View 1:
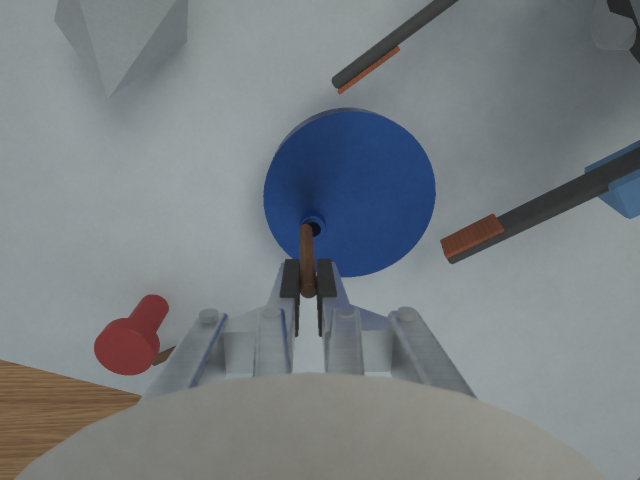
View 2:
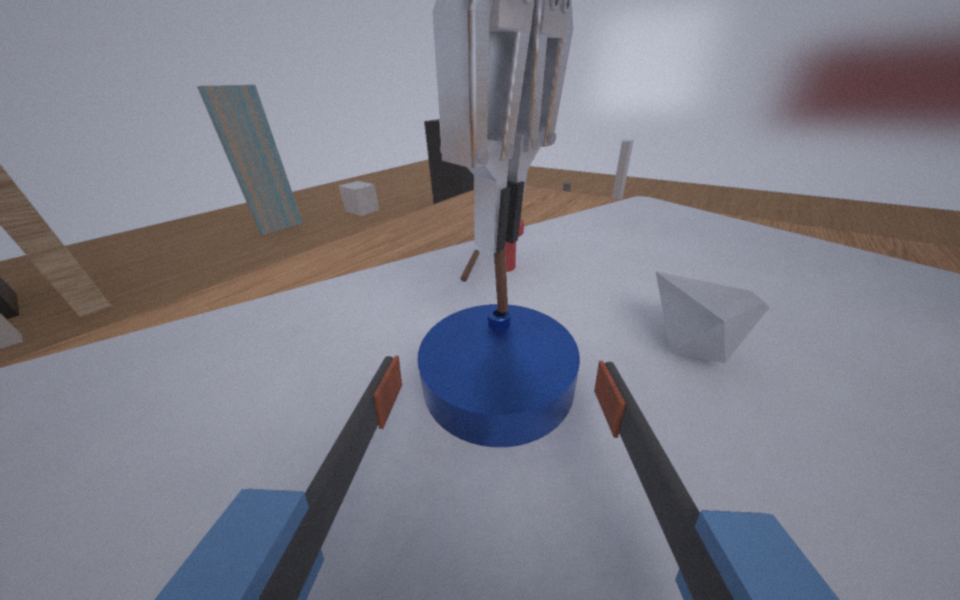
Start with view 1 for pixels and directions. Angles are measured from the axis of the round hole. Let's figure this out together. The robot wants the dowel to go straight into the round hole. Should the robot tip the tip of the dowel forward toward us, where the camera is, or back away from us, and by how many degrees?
Back away from us, 2 degrees.

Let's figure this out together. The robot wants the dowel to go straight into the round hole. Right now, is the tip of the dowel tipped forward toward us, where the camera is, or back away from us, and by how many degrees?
Forward toward us, 2 degrees.

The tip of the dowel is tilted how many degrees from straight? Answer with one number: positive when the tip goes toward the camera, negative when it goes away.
+2°

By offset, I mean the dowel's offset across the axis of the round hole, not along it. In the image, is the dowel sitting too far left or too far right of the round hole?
Left

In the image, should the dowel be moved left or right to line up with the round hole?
Right
